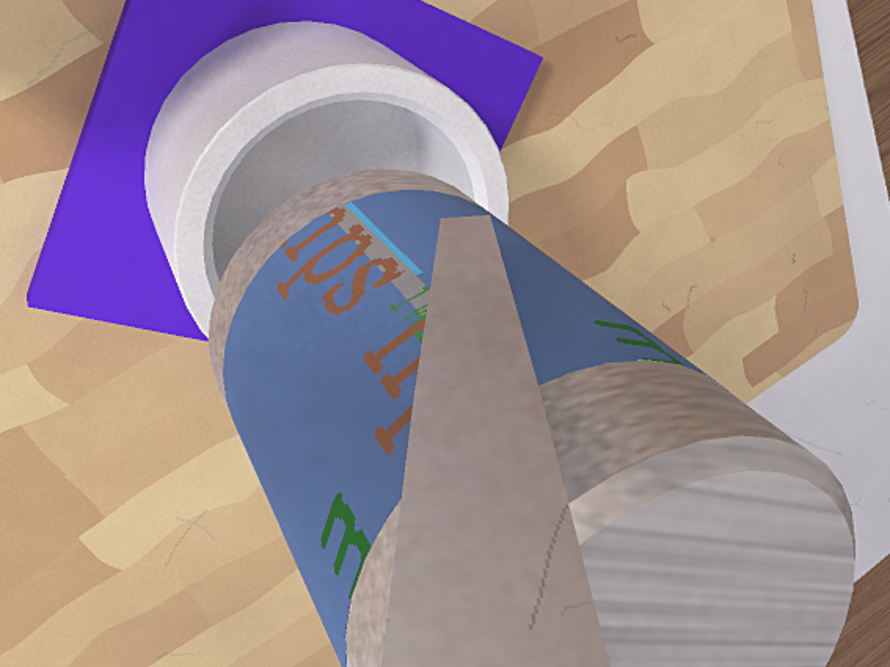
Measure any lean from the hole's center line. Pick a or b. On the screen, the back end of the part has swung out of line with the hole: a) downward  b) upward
b
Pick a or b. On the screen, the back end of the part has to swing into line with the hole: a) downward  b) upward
a
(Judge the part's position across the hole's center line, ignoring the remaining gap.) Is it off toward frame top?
Yes
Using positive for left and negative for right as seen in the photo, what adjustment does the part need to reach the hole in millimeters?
-10.7 mm
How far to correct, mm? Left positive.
-10.7 mm
